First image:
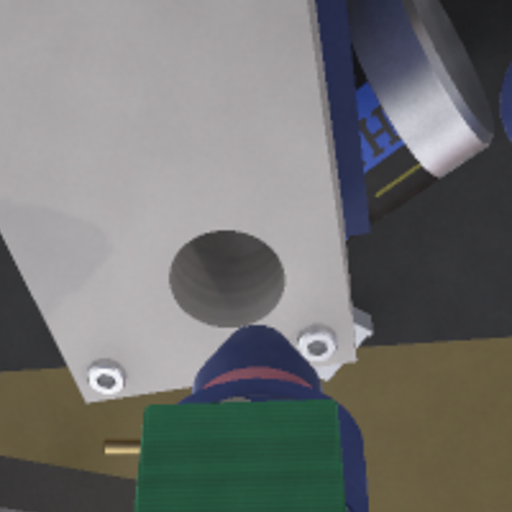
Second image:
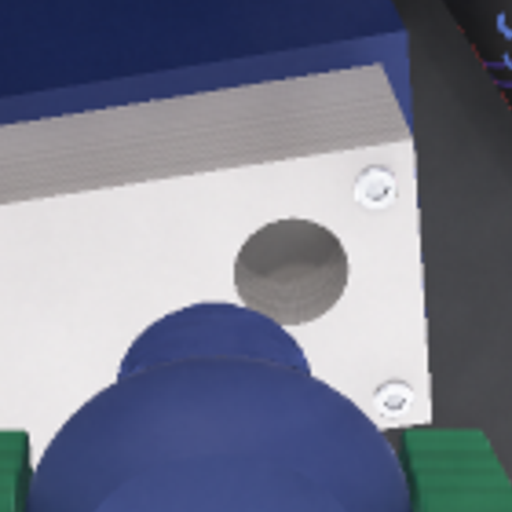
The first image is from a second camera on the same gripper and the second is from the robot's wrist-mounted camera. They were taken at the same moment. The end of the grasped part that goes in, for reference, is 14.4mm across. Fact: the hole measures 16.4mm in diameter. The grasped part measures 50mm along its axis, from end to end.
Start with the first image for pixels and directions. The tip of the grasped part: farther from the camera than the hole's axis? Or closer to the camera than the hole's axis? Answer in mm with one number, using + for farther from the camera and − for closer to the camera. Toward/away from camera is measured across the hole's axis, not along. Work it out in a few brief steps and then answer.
The first image: tip at (256, 350), hole at (227, 281)
The second image: tip at (212, 329), hole at (291, 273)
Let g be the gap along the axis, d the offset away from the first image's camera, and s the offset to the right in the first image
s ≈ 3.7 mm
In the first image it looks 7.2 mm out along the axis: 0.62 g + 0.79 d - 0.02 s = 7.2
In the second image it looks -10.5 mm across the axis (right is positive): 0.97 d + 0.23 s = -10.5
Solving: g = 26.6 mm, d = -11.7 mm
So: -11.7
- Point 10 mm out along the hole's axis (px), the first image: (226, 330)
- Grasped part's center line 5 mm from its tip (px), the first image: (257, 381)
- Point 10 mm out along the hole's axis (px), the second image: (295, 303)
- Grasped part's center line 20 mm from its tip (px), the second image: (214, 411)
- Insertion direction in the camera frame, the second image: [0.00, -0.57, 0.82]
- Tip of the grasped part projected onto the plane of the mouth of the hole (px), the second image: (210, 244)
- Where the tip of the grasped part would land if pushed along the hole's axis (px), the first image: (255, 206)
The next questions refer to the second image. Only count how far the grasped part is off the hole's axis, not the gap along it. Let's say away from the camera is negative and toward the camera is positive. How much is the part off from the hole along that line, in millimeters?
+5.6 mm
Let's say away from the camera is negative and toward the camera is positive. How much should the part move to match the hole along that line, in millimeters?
-5.6 mm
